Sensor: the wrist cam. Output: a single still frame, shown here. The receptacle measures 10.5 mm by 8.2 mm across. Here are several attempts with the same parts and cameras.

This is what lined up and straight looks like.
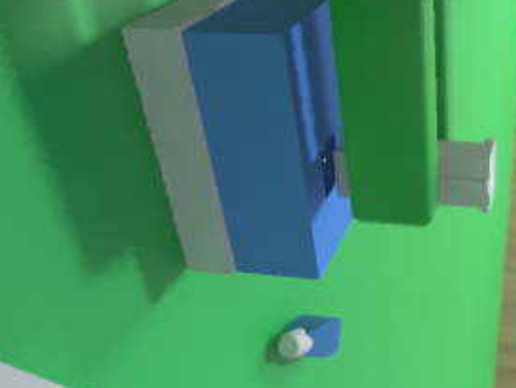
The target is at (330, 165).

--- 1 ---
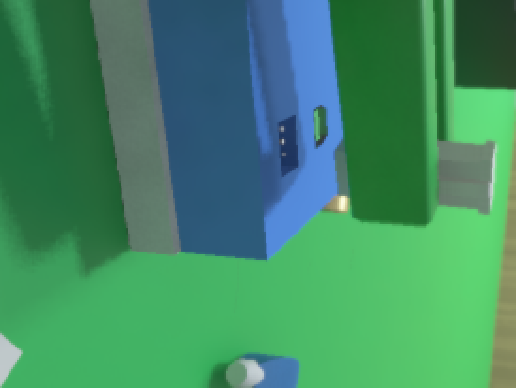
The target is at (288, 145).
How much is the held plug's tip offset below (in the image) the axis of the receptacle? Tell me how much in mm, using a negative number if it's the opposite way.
+3
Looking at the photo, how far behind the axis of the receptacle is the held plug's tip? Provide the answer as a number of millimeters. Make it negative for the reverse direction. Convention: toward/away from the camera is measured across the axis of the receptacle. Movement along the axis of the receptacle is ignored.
+3
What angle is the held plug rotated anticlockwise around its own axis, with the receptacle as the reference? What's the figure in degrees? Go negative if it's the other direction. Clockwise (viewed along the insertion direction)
+12
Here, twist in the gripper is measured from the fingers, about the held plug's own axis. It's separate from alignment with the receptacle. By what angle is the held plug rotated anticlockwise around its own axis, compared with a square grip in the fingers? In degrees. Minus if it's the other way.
0

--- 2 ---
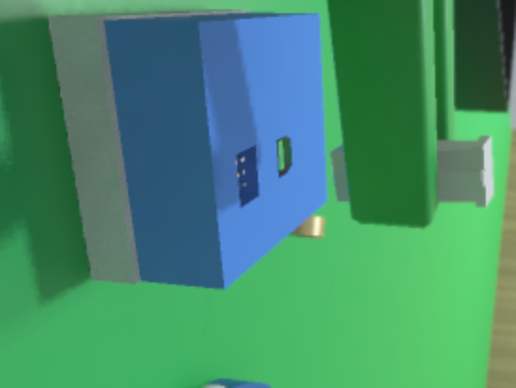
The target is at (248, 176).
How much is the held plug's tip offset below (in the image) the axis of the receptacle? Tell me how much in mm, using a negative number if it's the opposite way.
-2
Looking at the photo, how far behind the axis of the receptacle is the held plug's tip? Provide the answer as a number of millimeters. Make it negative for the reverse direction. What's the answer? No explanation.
+3
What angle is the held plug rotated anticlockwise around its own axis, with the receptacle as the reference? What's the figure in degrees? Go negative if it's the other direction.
+2
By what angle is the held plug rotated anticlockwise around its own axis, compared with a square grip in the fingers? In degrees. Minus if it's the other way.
-12

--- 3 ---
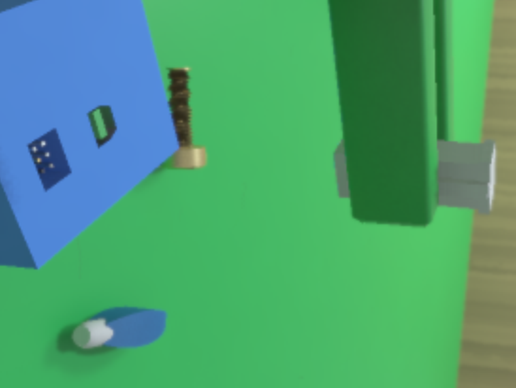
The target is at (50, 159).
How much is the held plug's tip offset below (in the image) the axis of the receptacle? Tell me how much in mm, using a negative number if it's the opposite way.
-3
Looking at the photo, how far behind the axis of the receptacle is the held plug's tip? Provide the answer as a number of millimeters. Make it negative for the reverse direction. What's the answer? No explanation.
+4
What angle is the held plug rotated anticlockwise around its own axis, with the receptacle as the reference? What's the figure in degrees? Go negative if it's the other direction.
+3
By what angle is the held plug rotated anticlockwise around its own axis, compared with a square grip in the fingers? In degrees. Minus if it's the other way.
+3

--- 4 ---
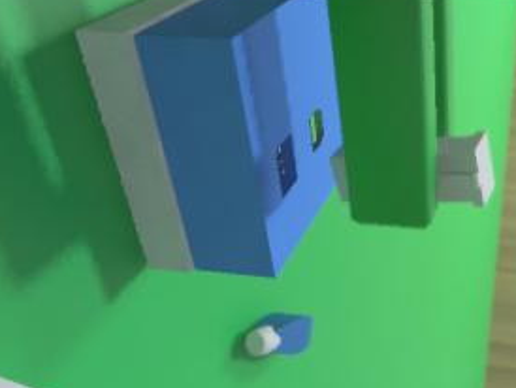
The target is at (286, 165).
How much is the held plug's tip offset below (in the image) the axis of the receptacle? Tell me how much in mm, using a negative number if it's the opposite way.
0
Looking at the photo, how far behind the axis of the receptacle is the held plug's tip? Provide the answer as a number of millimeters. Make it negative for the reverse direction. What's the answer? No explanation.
+1
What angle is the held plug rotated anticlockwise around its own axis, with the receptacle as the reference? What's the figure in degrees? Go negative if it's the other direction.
0
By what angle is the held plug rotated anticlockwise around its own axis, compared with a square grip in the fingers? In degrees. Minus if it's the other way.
-1

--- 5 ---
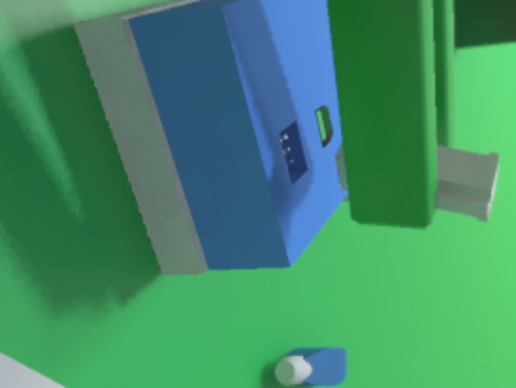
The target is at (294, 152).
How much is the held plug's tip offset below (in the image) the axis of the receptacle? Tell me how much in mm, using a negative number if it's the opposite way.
+2
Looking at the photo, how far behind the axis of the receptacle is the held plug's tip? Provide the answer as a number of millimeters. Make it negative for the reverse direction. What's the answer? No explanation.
0
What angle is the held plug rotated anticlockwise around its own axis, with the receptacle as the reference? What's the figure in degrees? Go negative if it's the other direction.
+31
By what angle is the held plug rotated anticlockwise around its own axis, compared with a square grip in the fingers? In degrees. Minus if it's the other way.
+25

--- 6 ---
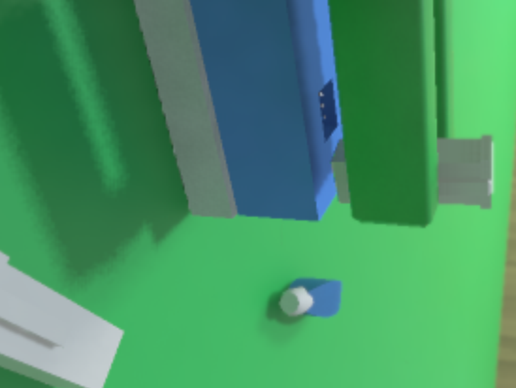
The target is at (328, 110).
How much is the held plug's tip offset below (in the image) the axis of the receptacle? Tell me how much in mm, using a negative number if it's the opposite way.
+12
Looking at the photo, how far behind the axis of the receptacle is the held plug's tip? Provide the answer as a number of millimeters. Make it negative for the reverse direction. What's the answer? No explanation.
-6
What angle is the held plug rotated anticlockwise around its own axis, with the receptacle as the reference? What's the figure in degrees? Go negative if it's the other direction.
+9
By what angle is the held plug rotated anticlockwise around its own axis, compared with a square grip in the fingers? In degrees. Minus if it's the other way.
+9

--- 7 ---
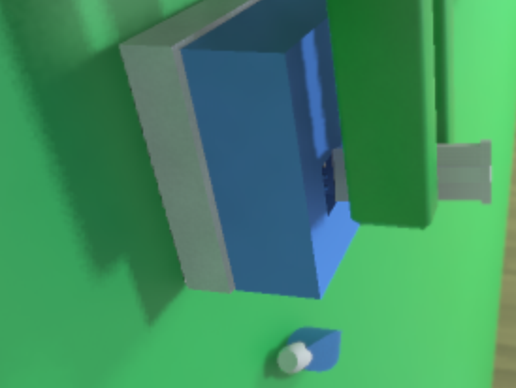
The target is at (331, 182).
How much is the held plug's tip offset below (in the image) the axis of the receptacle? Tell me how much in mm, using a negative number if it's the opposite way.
-2
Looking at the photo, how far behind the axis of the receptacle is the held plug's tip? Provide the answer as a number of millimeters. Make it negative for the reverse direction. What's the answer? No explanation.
0
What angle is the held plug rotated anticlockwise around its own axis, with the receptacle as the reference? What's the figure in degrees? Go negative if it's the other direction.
-21
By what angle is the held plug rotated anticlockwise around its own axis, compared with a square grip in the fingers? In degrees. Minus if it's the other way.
-21
